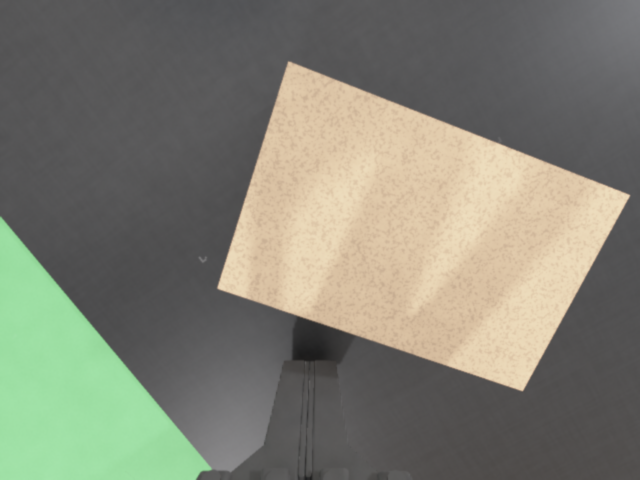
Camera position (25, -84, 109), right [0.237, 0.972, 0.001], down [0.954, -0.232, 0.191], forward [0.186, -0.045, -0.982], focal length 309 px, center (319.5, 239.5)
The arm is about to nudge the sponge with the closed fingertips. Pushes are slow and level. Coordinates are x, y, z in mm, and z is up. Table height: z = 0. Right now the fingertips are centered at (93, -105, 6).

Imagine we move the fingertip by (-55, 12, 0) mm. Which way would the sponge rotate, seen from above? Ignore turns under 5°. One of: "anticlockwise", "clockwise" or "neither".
clockwise
